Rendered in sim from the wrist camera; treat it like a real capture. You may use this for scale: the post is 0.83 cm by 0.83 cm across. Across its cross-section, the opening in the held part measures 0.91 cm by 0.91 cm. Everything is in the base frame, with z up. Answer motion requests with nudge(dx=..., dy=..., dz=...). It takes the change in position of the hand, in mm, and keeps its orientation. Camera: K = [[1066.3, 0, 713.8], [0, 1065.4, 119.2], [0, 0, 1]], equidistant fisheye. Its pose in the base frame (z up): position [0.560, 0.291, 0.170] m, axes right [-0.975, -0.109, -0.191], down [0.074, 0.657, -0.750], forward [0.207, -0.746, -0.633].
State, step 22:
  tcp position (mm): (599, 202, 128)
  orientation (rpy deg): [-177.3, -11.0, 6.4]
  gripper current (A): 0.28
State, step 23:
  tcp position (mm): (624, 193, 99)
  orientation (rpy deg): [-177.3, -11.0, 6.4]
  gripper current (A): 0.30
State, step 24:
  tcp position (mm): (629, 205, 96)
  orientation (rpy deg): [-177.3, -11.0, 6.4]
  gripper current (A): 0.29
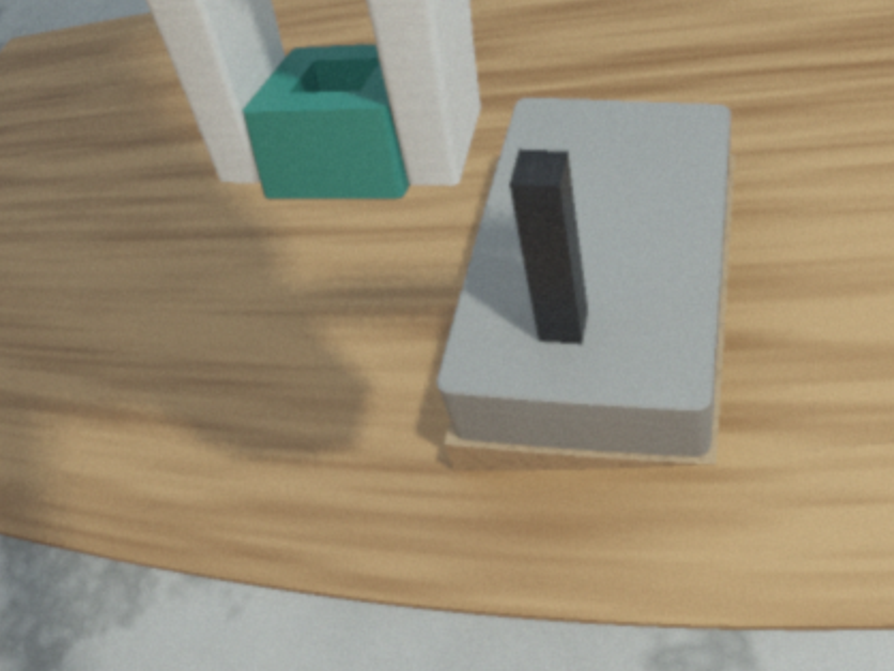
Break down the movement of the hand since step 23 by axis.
(5, 12, -3)

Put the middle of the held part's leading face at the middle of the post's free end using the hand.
nudge(dx=-7, dy=-33, dz=-32)
